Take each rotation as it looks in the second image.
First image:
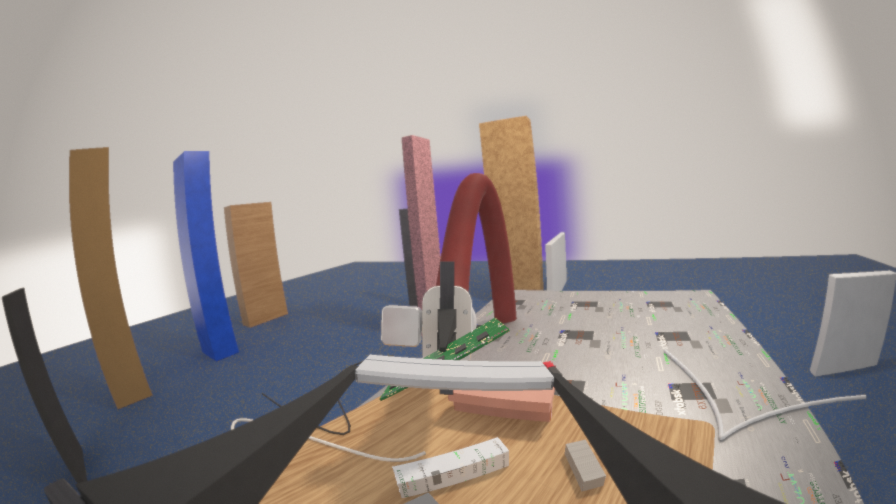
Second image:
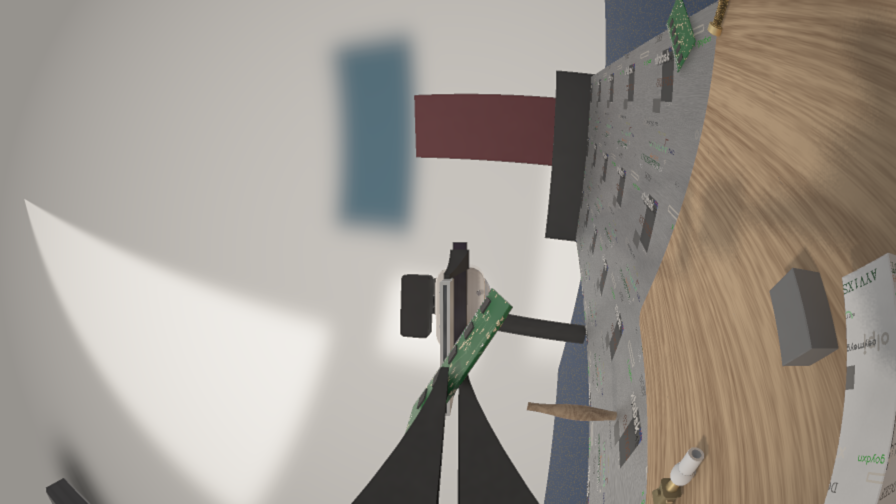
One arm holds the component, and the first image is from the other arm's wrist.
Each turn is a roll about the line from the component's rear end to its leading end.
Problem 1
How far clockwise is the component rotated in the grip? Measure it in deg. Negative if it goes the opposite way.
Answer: 30
